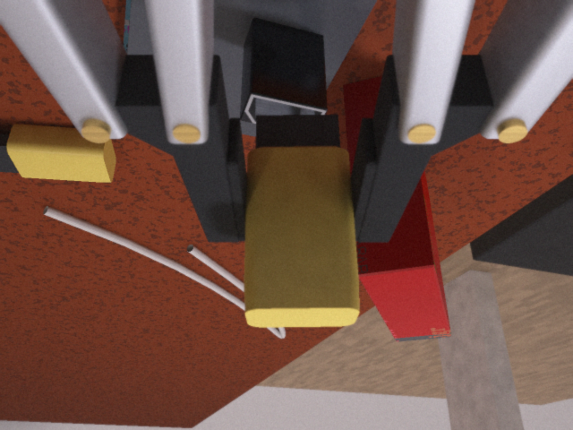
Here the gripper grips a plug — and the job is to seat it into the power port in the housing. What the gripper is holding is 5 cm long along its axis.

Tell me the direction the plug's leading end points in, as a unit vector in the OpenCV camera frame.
[-0.01, -0.89, 0.45]
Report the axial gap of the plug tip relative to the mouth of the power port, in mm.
15
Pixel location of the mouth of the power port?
(283, 115)
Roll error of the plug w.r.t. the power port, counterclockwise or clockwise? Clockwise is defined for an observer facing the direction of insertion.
counterclockwise
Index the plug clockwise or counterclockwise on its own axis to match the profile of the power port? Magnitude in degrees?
18° clockwise
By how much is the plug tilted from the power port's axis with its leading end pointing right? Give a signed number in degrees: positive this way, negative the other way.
-1
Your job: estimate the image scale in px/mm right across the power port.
3.4
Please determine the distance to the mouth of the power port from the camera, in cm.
15.6 cm
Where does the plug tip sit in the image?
(296, 125)
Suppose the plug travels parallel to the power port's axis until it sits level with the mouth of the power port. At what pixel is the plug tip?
(296, 82)
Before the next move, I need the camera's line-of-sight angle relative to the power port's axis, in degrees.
50
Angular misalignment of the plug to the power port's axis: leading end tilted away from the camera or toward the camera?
toward
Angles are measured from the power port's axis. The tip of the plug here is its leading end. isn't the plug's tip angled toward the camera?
yes
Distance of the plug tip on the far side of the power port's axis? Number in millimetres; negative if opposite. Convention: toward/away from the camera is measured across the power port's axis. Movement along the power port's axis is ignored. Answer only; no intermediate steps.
-14
